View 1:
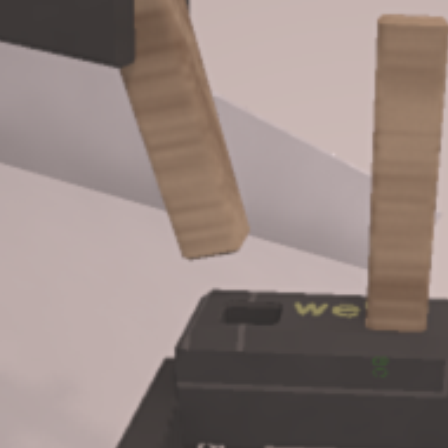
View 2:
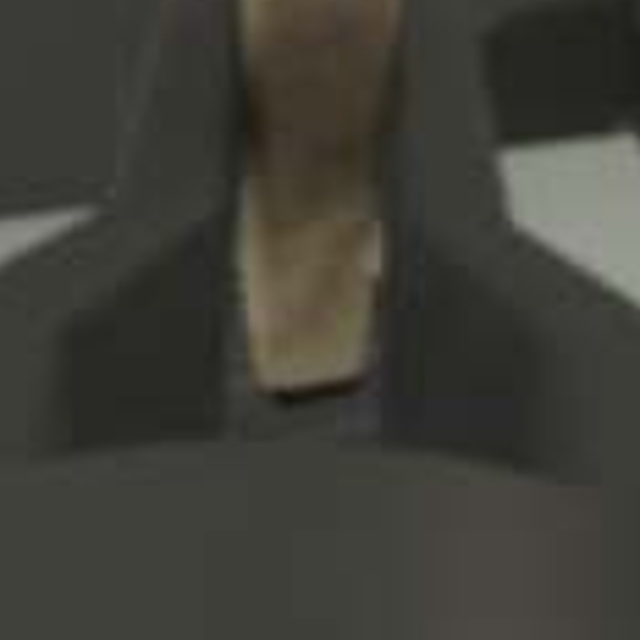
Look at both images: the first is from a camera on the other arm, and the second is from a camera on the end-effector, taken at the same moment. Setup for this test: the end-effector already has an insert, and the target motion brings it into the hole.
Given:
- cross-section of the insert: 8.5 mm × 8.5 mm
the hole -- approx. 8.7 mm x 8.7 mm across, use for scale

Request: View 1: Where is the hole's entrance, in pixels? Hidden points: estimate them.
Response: (250, 312)

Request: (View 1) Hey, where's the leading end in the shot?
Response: (217, 246)

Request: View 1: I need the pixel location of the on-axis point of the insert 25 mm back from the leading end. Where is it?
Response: (156, 49)

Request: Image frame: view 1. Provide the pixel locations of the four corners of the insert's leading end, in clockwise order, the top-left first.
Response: (199, 241), (248, 233), (237, 252), (186, 261)

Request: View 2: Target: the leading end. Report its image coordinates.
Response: (304, 338)

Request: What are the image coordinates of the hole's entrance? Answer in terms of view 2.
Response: (312, 361)

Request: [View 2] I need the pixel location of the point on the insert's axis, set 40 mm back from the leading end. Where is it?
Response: (315, 68)

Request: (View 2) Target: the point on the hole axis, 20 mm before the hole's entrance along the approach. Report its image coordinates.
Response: (291, 210)

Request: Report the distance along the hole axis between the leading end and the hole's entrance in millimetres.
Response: 9 mm

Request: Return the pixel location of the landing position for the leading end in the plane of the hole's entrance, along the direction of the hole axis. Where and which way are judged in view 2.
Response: (313, 402)

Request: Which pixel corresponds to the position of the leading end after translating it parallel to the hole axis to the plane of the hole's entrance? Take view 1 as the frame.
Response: (221, 308)

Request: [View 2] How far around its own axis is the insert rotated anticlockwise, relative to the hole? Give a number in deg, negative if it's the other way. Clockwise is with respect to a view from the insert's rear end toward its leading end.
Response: -4

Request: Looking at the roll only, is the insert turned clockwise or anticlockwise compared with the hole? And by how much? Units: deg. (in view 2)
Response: Clockwise, 4°

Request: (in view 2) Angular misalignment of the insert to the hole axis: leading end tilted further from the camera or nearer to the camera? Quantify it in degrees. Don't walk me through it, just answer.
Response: Further, 13°

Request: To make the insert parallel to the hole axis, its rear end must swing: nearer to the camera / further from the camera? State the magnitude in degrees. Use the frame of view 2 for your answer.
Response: Further, 13°

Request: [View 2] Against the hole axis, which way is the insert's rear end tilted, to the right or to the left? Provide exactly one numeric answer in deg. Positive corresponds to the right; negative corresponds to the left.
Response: 5

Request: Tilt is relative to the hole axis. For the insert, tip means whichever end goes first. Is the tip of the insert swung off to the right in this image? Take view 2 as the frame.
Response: No.

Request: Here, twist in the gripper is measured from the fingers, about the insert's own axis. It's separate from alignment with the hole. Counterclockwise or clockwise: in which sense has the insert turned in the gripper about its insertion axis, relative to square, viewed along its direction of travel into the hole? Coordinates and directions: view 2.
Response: Counterclockwise

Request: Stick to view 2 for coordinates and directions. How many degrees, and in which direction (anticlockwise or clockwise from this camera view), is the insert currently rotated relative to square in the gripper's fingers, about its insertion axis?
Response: 12°, anticlockwise

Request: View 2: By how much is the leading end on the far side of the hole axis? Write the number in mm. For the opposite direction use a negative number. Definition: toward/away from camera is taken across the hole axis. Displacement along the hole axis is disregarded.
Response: -4

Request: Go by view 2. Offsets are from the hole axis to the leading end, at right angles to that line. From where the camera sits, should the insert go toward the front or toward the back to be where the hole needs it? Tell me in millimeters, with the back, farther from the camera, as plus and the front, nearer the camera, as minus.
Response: +4 mm

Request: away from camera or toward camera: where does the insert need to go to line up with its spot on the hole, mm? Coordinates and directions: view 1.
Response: toward camera, 2 mm
